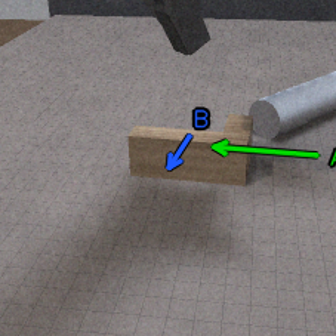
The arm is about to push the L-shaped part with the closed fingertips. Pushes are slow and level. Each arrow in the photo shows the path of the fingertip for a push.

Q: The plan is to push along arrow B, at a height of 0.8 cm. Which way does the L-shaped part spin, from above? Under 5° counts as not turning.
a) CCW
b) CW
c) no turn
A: a
